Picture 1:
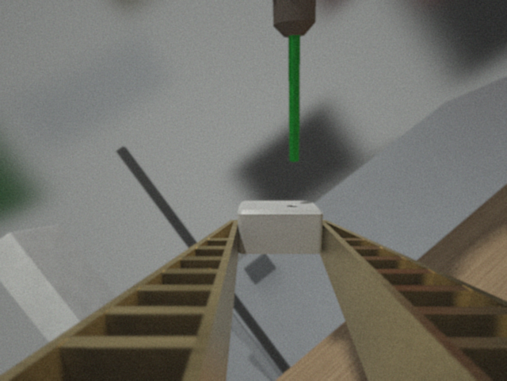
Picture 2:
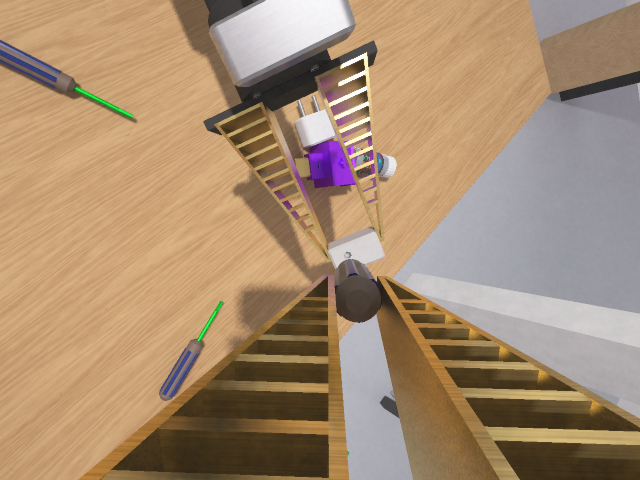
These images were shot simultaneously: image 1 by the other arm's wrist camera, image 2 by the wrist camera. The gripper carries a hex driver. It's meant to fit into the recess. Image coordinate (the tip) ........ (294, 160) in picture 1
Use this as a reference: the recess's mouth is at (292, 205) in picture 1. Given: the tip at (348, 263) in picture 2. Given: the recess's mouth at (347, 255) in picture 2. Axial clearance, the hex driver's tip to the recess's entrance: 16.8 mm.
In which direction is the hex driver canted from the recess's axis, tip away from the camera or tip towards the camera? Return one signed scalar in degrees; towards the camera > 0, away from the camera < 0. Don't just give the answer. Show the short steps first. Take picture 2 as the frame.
If it were straight, the hex driver would be seen about 19° from end-on
It's seen about 6° from end-on
Its back end leans 19 - 6 = 13° towards the camera, so its tip points away from the camera
=> -13

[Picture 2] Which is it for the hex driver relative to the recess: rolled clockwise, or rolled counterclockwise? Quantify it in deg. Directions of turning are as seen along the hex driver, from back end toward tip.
Unclear from this view: somewhere between 49 degrees clockwise and 9 degrees clockwise. A closer look or another angle would help.
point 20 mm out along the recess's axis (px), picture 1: (293, 151)
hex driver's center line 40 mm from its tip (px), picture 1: (294, 32)
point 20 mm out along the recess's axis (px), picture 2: (349, 266)
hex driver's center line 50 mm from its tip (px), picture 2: (351, 276)
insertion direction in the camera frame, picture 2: [0.02, -0.26, 0.97]
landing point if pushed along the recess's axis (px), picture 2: (346, 253)
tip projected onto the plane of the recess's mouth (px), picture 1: (293, 206)
